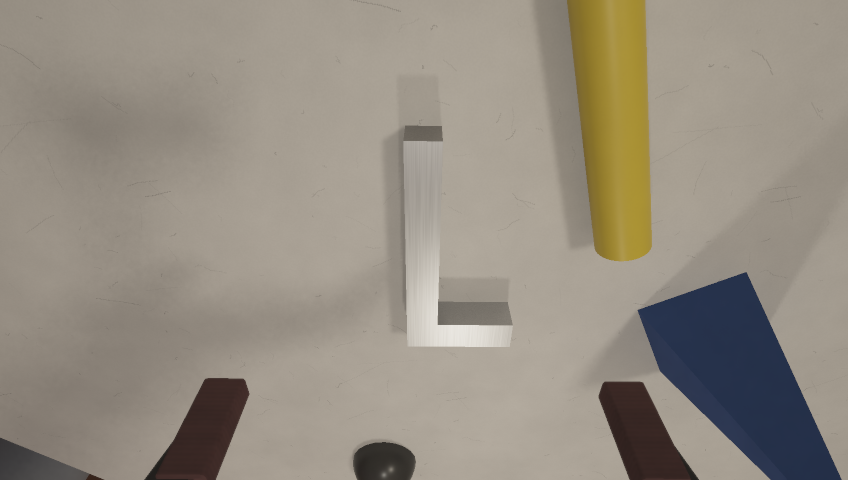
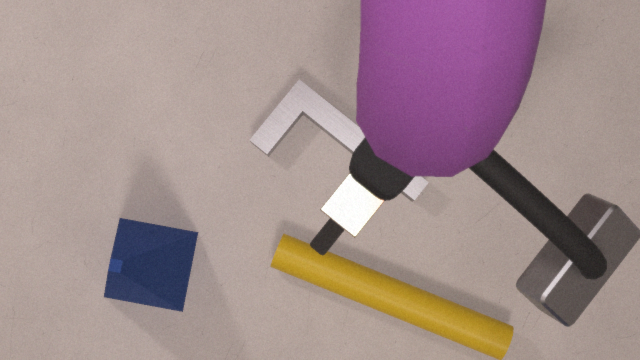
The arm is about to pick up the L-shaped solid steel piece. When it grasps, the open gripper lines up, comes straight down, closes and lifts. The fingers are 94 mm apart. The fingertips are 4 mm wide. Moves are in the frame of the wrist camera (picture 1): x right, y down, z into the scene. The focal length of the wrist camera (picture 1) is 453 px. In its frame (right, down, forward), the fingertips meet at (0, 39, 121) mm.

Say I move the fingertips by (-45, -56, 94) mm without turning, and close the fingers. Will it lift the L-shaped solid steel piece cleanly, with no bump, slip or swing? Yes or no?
No

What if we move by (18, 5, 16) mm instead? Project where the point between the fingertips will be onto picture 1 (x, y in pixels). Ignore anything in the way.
(481, 386)

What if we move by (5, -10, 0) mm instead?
(443, 348)

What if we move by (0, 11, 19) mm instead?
(423, 404)

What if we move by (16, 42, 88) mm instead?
(458, 417)

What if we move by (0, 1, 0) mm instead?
(423, 390)

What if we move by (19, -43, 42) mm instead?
(476, 230)

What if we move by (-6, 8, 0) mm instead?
(402, 416)

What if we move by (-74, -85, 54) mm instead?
(231, 123)
